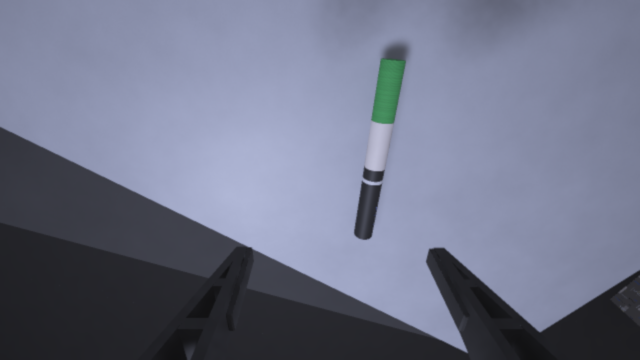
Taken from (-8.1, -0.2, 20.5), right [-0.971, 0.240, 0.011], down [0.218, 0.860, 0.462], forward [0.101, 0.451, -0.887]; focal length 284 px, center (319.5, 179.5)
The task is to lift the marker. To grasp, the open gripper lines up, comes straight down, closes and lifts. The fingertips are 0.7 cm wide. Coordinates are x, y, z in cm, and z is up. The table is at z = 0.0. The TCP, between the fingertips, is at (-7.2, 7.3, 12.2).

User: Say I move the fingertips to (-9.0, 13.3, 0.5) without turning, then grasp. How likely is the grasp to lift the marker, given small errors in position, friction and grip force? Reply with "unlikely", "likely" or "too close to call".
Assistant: likely

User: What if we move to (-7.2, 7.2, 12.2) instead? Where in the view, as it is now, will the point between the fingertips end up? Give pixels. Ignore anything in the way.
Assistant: (340, 252)

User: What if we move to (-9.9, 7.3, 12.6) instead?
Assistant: (415, 248)
